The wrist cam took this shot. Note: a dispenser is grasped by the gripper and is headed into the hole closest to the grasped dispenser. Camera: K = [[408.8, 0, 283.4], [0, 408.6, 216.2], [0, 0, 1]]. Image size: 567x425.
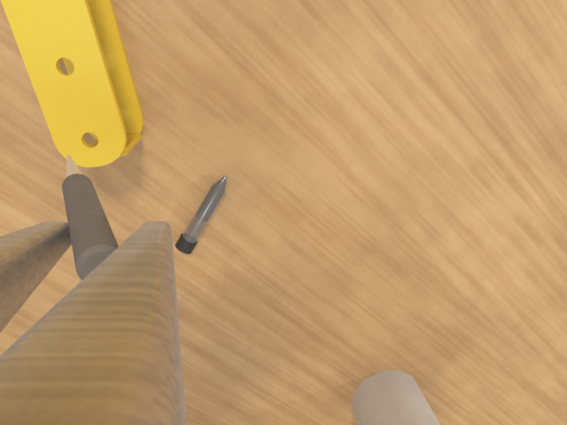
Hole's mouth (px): [89, 140]
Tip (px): [68, 155]
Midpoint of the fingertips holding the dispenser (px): [109, 231]
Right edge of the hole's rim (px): [98, 139]
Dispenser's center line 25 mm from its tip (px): [72, 170]
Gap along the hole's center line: 28 mm
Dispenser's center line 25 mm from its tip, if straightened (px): [43, 173]
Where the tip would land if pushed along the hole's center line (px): [89, 141]
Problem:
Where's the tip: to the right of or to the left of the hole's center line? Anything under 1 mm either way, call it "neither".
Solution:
neither
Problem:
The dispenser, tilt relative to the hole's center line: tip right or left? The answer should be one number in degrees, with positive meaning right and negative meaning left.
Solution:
-21
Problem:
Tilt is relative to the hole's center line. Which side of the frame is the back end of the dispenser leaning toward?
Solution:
Right
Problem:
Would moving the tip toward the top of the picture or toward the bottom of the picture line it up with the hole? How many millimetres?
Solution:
1 mm up
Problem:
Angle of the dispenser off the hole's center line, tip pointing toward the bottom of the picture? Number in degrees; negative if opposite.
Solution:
+1
